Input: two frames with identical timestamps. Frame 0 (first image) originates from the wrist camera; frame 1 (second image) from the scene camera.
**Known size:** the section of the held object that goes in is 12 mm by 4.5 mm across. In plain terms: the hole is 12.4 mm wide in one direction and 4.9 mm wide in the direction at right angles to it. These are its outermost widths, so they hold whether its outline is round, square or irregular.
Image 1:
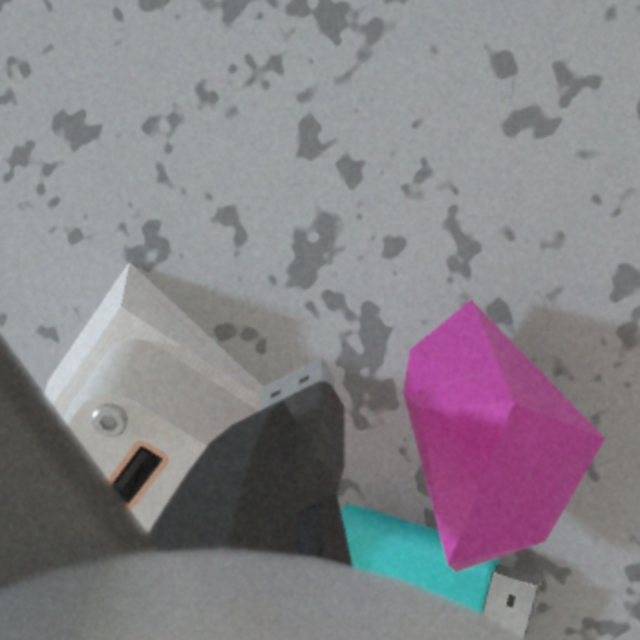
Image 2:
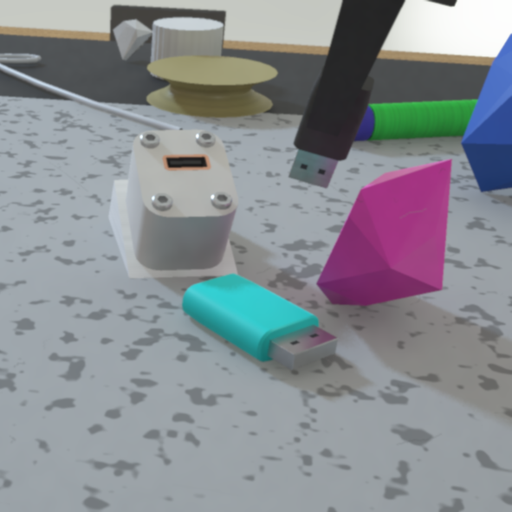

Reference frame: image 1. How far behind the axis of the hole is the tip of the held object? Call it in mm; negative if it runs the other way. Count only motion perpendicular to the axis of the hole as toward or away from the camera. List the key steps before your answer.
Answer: Image 1: tip at [298, 382], hole at [134, 475]
Image 2: tip at [308, 178], hole at [186, 162]
Let g be the gap along the axis, d the offset away from image 1's camera, and s the offset to the right in image 1
s ≈ 23.8 mm
In image 1 it looks -23.4 mm out along the axis: 0.55 g + 0.83 d - 0.09 s = -23.4
In image 2 it looks 1.6 mm out along the axis: 0.75 g - 0.41 d - 0.52 s = 1.6
Solving: g = 3.4 mm, d = -27.9 mm
Final answer: -27.9
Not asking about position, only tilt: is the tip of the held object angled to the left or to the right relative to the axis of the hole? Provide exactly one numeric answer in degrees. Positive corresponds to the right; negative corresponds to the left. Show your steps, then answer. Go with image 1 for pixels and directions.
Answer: Tip at [298, 382]
10 mm back along its center line: [295, 409]
If it were straight, that would be at [295, 410]
The difference has a component of 0.3 px to the right
At about 6.2 px/mm, that's 0.3 / 6.2 = 0.0 mm
Its tail end leans asin(0.0 / 10) = 0° that way
Final answer: 0
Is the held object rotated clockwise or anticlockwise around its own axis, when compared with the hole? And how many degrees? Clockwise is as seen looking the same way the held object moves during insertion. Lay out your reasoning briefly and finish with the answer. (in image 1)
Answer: Across its tip, its midline runs from [267, 397] to [329, 367]
Matched to the hole, that would run from [277, 408] to [318, 356]
So it's rolled about 25° clockwise
Final answer: Clockwise, 25°
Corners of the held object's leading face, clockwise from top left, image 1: [260, 387], [322, 356], [335, 377], [274, 408]
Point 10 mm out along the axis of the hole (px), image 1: [124, 505]
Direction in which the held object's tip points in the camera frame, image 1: [0.02, -0.45, 0.89]
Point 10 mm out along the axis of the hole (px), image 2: [191, 137]
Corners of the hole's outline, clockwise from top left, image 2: [165, 157], [205, 156], [207, 167], [167, 168]
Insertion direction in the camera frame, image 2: [-0.04, 0.60, 0.80]
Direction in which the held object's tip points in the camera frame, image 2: [-0.07, 0.60, 0.79]
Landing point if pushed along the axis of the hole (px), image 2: [305, 187]
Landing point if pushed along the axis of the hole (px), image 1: [299, 373]
